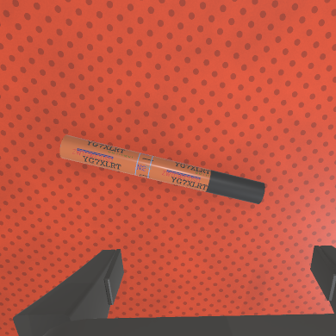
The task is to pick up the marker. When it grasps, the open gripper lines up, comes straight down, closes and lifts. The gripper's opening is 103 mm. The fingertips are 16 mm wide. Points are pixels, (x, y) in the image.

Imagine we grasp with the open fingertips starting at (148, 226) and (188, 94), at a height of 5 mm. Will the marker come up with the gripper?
Yes
